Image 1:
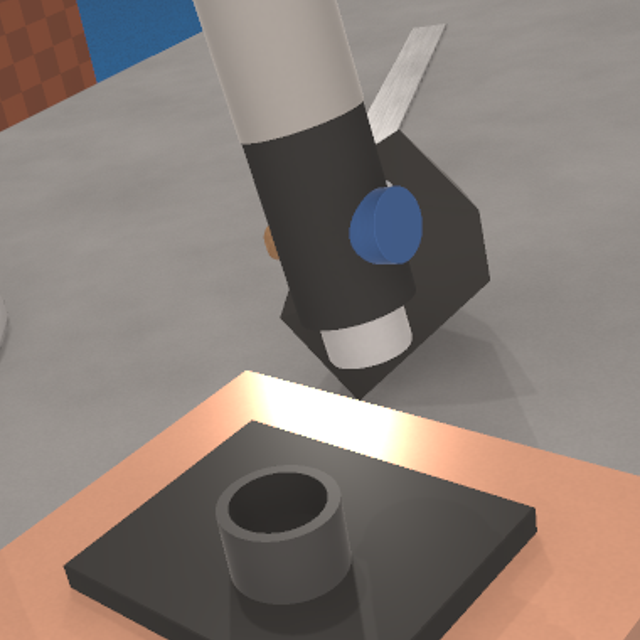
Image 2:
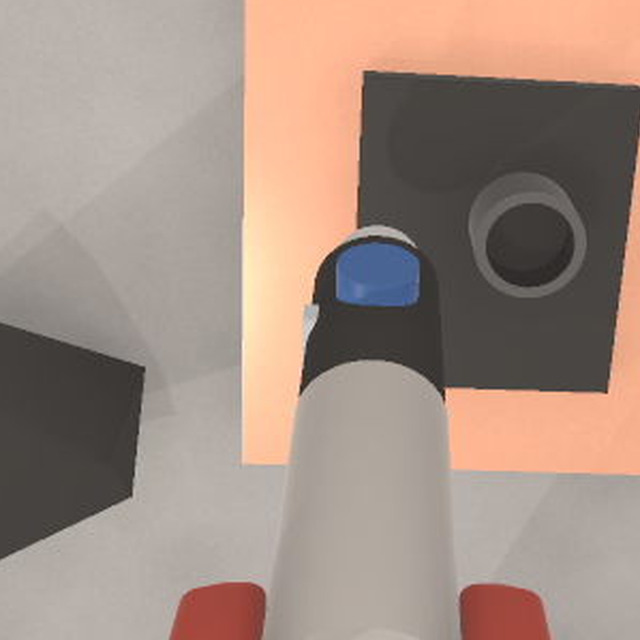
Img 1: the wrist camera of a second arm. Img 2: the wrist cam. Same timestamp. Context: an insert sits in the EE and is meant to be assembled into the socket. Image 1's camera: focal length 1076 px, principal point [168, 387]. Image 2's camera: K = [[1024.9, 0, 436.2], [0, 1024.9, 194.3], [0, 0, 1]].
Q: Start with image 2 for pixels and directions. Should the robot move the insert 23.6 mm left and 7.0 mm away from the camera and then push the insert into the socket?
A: No. That move goes the wrong way. Swing the insert's tail end 3° right and 10° toward the camera, pivoting on its tip. Shift the insert 23.6 mm right and 7.0 mm away from the camera. Then slide it straight in.
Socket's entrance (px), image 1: [277, 501]
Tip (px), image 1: [371, 350]
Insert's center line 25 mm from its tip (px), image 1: [323, 194]
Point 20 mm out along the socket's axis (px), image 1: [252, 383]
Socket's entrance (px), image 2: [530, 245]
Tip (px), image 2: [377, 261]
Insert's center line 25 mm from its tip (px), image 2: [373, 364]
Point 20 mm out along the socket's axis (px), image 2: [549, 293]
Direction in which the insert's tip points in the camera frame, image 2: [-0.03, -0.47, 0.88]
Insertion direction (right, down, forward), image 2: [-0.05, -0.29, 0.95]
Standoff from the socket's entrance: 12.2 mm
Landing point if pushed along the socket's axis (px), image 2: [378, 234]
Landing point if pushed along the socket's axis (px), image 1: [381, 418]
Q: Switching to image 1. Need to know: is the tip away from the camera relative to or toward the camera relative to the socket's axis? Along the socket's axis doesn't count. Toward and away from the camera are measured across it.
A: Away
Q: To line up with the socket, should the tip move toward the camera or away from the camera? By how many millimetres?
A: Toward, 17.5 mm
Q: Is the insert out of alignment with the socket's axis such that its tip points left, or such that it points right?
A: Right
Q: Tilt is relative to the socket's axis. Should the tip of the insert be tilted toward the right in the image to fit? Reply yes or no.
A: no
